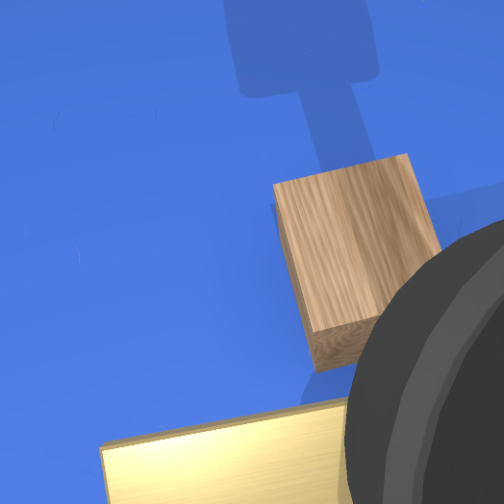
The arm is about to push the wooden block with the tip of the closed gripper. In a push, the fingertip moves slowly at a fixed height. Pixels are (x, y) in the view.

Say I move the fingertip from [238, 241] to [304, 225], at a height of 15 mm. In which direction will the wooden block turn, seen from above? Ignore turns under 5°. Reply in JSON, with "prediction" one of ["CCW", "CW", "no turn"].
{"prediction": "CW"}
